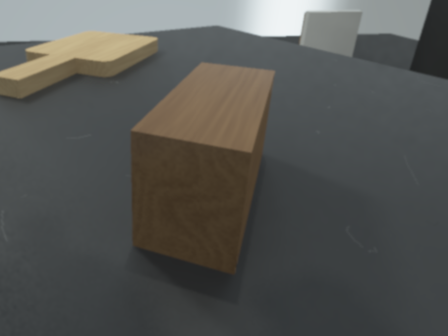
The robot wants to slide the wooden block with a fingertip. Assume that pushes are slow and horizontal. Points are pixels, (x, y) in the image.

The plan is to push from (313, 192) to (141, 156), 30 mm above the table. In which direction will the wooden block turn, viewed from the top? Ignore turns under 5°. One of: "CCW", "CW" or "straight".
CW
